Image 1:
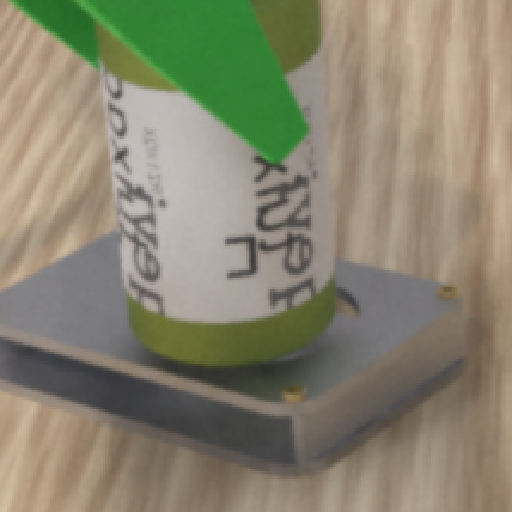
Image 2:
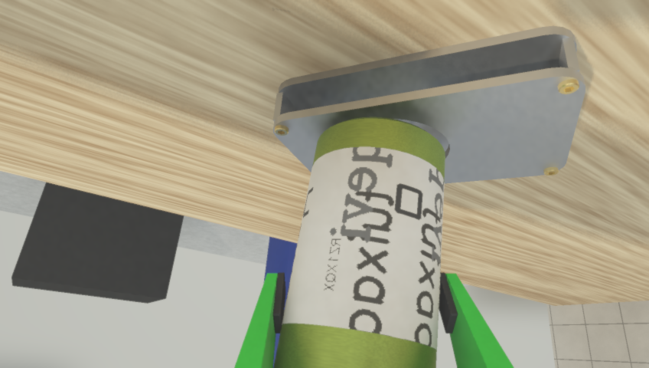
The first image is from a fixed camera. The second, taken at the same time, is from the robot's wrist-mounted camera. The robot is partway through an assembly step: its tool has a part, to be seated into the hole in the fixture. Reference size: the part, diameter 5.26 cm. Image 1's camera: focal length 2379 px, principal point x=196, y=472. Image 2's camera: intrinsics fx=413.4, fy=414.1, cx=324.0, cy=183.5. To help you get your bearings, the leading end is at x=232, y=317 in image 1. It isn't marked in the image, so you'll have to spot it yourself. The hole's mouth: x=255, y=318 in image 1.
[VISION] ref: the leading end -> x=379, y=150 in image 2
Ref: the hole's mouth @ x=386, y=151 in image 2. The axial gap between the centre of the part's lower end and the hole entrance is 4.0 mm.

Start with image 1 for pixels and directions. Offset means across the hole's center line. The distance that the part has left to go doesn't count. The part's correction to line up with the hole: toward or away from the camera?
Away

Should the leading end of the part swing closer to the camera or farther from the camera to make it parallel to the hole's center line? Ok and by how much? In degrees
5 degrees closer

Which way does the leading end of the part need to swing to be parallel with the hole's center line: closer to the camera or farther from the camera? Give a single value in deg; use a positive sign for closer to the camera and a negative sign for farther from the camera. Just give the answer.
+5

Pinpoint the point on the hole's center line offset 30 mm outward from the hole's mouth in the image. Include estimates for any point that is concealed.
x=244, y=209

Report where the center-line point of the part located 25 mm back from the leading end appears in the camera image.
x=225, y=229

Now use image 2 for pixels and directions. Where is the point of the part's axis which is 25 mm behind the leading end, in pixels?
x=373, y=206

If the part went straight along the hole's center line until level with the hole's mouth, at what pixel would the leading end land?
x=380, y=142

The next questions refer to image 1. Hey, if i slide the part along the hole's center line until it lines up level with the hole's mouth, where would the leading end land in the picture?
x=234, y=331
